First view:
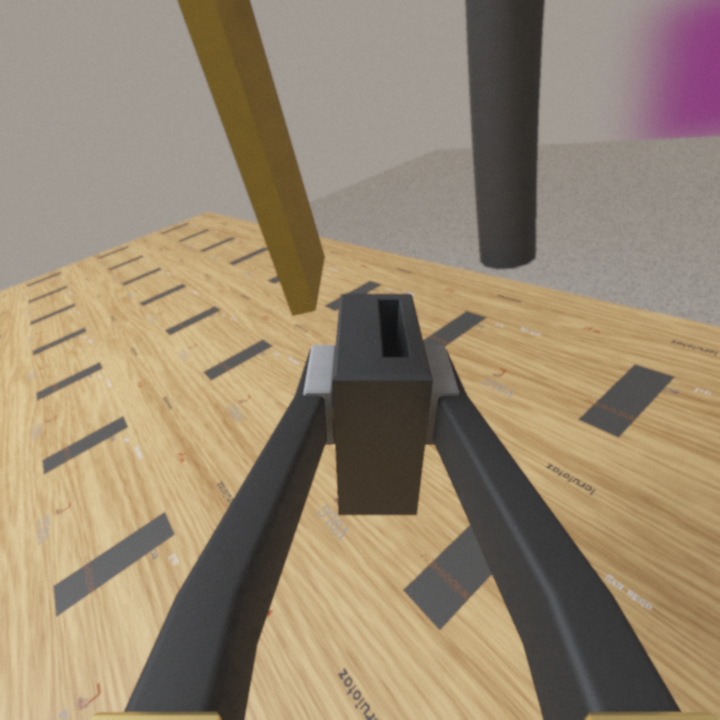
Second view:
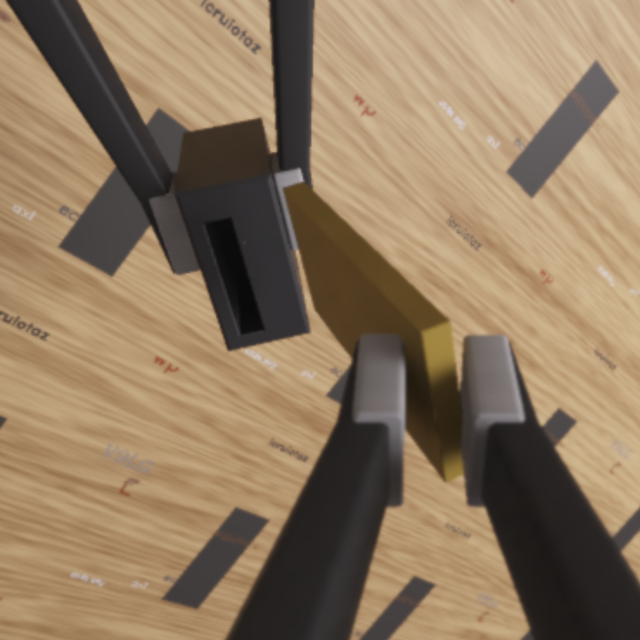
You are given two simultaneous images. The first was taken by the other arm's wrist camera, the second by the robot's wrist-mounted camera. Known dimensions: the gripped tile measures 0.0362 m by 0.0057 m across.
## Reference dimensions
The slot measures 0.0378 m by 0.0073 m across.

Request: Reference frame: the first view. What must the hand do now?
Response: Swing the gripped tile's tail end 13° to the right, pivoting on its leading end. Move the gripped tile 23.4 mm to the right and 14.2 mm further from the camera. Then push it straight in.

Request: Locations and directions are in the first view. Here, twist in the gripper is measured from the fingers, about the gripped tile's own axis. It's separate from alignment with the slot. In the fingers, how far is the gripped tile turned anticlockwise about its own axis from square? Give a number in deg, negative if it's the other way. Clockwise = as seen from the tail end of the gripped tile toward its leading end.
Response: 10
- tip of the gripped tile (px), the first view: (310, 283)
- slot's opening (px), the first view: (392, 323)
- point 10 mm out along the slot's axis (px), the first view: (393, 294)
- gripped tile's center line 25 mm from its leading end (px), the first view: (279, 185)
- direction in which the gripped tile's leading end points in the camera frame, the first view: [0.23, 0.82, 0.53]
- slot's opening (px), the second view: (235, 280)
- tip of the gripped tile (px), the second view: (308, 248)
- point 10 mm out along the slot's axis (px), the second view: (235, 296)
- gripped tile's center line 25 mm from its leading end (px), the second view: (342, 287)
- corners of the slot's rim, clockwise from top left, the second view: (204, 224), (230, 218), (263, 330), (240, 336)
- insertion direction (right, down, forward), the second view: [-0.21, -0.55, 0.81]
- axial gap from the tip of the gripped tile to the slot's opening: 20.1 mm
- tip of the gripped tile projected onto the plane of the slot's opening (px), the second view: (302, 218)
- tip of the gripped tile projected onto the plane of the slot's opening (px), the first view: (315, 347)

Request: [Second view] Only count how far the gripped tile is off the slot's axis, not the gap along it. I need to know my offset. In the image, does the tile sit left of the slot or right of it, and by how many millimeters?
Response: Right of it, 21.0 mm
